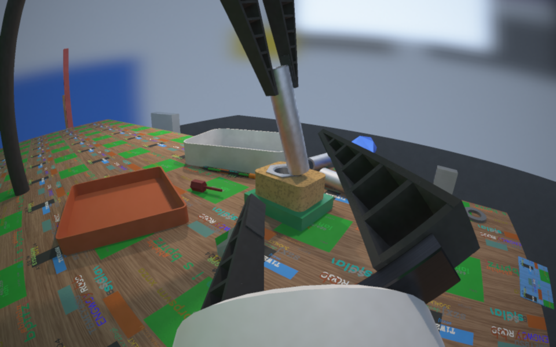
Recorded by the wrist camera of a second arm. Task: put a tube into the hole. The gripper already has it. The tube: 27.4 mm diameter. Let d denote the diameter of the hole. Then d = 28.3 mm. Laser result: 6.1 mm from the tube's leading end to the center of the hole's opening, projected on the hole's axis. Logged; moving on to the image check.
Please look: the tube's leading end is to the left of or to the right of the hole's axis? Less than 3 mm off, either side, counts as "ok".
Right

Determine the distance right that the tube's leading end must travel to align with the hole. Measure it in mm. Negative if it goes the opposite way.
-18.1

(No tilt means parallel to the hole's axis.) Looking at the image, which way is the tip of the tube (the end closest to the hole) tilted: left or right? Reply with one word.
right

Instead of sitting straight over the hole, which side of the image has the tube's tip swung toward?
Right

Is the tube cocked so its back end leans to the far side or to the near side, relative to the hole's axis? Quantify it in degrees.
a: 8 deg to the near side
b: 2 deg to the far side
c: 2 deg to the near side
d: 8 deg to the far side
a

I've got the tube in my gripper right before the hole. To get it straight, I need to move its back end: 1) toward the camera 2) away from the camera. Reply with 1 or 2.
2

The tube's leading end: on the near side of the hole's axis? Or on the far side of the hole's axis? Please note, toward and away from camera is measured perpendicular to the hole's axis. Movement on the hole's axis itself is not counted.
Near side

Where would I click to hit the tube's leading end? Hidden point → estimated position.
(298, 169)

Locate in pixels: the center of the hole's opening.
(284, 169)

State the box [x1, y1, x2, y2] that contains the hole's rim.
[274, 166, 295, 173]

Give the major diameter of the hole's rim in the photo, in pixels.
21 px

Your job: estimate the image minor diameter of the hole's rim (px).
7 px

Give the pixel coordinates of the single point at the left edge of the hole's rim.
(274, 169)

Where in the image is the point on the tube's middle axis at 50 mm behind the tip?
(290, 133)

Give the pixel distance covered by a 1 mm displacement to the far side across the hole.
0.3

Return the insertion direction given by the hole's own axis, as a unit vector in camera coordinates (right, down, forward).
[-0.02, 0.93, 0.36]

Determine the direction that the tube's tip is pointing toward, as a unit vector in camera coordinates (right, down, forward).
[0.22, 0.86, 0.46]

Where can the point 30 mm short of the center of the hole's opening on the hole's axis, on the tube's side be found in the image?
(285, 147)

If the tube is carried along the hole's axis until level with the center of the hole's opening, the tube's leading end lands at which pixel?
(298, 174)

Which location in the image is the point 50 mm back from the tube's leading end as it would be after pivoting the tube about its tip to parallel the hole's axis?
(300, 130)
